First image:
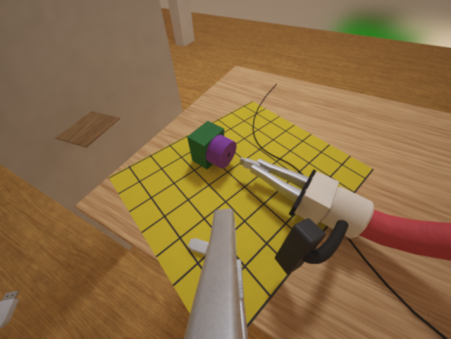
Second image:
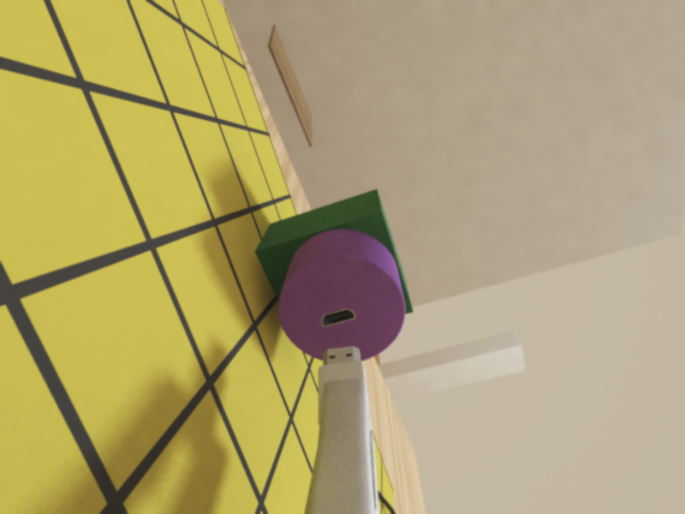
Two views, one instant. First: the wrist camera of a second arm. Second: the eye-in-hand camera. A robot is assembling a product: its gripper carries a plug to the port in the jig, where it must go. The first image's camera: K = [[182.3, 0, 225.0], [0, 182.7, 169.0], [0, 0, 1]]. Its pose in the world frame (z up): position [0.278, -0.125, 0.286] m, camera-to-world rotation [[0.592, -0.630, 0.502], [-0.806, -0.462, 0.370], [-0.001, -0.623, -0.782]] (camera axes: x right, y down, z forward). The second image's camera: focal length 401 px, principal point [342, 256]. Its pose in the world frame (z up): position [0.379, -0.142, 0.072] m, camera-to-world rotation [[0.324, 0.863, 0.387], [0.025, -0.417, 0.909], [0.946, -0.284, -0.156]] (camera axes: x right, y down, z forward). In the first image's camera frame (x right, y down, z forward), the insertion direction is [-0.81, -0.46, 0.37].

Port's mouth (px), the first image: [228, 155]
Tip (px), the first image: [240, 161]
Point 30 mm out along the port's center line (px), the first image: [242, 163]
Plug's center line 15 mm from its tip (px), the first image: [247, 163]
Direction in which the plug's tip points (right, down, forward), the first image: [-0.91, -0.32, 0.26]
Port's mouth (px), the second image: [337, 317]
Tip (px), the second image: [340, 351]
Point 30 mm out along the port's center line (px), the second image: [334, 361]
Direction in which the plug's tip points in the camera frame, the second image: [-0.05, -0.59, 0.81]
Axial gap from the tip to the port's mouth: 25.6 mm
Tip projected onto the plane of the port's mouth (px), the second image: [342, 314]
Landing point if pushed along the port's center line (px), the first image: [228, 155]

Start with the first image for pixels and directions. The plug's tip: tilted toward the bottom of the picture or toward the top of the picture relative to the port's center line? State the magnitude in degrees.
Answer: Down, 10 degrees

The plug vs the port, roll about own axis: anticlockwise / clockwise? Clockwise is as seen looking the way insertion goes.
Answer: Clockwise

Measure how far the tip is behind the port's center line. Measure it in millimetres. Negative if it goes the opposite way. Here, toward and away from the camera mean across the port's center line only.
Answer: -2.5

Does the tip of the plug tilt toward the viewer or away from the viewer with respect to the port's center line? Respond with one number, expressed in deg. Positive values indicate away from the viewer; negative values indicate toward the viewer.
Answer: -7
